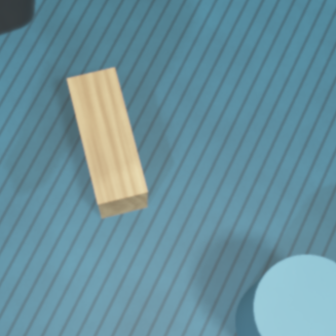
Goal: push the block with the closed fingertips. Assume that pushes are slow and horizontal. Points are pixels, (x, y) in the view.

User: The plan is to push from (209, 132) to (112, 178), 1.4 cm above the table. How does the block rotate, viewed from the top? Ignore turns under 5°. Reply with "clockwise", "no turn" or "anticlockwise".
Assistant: clockwise
